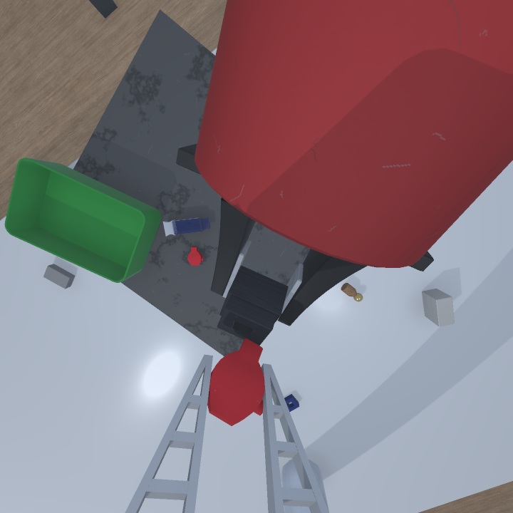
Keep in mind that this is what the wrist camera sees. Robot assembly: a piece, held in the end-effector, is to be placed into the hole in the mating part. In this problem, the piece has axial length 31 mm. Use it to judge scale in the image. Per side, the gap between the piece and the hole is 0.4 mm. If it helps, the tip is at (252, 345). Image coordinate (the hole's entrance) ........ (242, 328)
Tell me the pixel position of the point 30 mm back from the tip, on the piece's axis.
(222, 416)
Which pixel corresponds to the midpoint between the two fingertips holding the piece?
(237, 362)
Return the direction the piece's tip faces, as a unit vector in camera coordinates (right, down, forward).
[0.37, -0.58, 0.72]
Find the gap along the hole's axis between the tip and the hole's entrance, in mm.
1 mm
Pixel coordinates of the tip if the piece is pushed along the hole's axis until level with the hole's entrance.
(253, 342)
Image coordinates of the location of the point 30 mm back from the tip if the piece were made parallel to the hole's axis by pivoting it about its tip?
(228, 420)
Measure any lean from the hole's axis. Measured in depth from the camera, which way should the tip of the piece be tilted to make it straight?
Toward the camera
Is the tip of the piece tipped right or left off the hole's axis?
Right
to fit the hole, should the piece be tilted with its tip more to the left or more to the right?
left
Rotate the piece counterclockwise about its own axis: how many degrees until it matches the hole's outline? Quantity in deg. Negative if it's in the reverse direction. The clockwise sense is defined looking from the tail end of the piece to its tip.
1
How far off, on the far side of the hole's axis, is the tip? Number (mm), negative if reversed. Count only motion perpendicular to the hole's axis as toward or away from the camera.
9
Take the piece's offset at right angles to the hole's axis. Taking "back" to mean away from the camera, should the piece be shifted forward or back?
forward
